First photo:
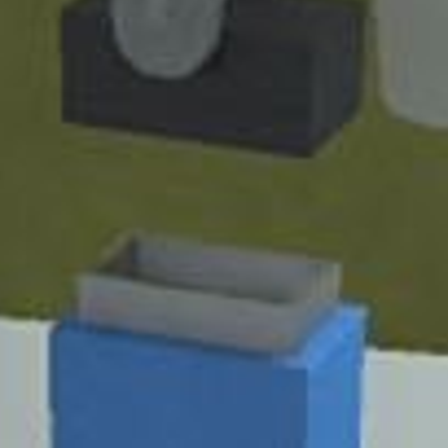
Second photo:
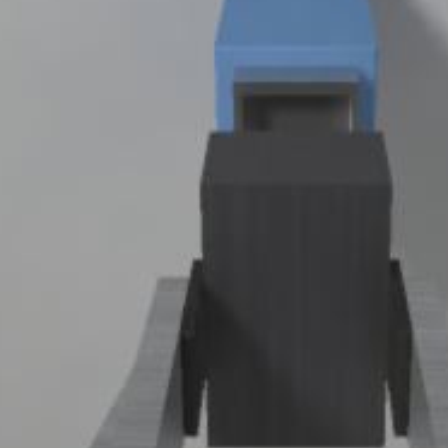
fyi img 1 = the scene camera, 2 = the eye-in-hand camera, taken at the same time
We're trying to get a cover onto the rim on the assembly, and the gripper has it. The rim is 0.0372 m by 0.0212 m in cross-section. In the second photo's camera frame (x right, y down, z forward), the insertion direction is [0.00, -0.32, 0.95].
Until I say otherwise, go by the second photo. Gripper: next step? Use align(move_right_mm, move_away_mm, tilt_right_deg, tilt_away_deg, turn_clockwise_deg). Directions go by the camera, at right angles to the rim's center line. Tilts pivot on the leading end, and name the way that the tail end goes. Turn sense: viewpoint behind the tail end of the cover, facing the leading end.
align(0.0, 0.0, 0, 0, 0)
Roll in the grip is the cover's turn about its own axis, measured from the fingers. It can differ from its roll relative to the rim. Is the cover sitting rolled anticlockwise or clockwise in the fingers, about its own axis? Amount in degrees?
0°
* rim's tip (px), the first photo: (210, 268)
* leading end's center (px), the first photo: (212, 117)
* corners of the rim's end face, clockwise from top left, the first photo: (77, 273), (128, 229), (340, 263), (296, 309)
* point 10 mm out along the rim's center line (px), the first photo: (211, 209)
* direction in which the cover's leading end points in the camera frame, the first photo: [-0.03, 0.88, 0.47]
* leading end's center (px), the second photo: (296, 255)
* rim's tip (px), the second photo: (296, 183)
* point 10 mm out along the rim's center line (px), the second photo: (296, 209)
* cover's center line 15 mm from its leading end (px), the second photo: (296, 308)
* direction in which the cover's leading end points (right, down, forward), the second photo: [0.00, -0.32, 0.95]
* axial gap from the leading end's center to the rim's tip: 25 mm
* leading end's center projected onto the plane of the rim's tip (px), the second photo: (296, 183)
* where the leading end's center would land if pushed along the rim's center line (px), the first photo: (210, 268)
